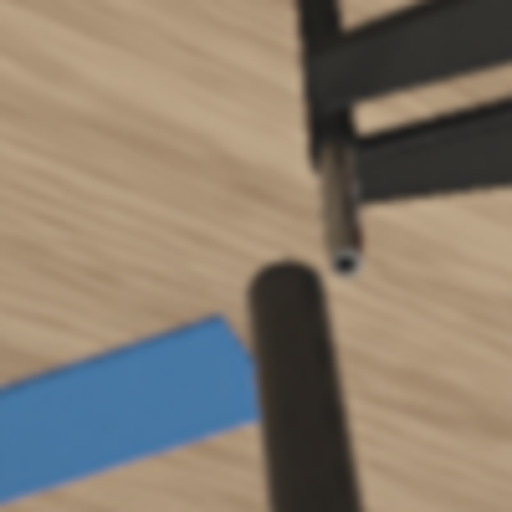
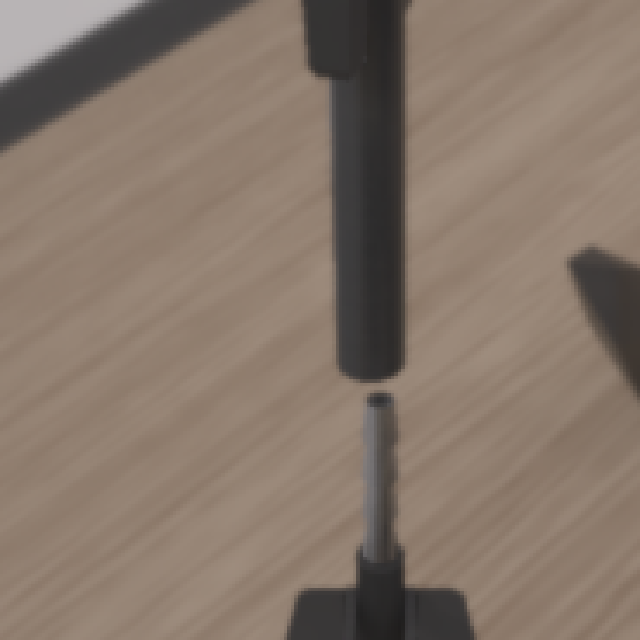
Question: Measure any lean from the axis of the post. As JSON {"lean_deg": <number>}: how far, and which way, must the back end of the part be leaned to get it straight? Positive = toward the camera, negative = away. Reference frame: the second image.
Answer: {"lean_deg": -2.6}
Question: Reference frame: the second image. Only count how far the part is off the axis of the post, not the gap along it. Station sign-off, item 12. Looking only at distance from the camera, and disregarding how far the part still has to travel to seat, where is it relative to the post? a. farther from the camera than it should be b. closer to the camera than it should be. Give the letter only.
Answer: a
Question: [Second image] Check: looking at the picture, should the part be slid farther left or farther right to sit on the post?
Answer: Farther right
